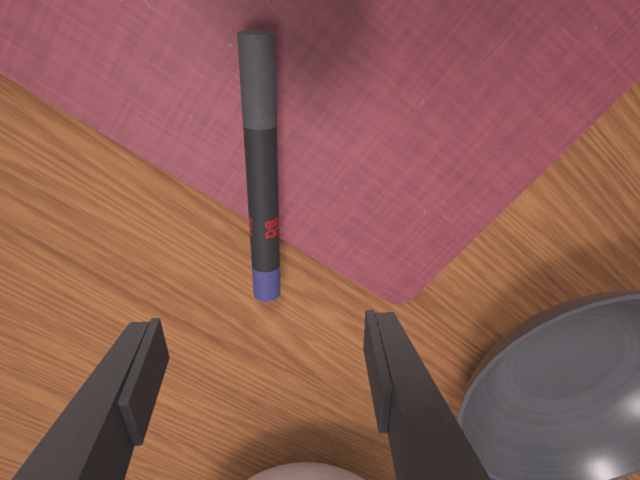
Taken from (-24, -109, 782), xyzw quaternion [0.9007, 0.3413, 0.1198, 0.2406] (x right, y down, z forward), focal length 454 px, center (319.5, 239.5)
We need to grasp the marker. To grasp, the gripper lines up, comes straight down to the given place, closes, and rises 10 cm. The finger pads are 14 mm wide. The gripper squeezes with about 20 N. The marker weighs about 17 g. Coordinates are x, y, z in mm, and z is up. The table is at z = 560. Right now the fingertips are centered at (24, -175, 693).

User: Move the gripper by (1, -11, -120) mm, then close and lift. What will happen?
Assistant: It slips out of the fingers as they lift.

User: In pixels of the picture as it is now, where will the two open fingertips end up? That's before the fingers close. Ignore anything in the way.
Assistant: (212, 181) and (316, 178)

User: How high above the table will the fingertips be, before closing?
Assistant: 14 mm

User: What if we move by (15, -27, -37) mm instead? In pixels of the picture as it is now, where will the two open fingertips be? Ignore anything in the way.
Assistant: (184, 330) and (326, 324)

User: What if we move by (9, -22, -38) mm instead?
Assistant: (179, 310) and (323, 304)

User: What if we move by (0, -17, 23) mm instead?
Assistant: (99, 453) and (324, 441)

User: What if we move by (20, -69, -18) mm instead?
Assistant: (120, 440) and (262, 433)

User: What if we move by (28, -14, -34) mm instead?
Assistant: (233, 330) and (376, 325)

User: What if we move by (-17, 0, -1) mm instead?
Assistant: (104, 300) and (313, 292)
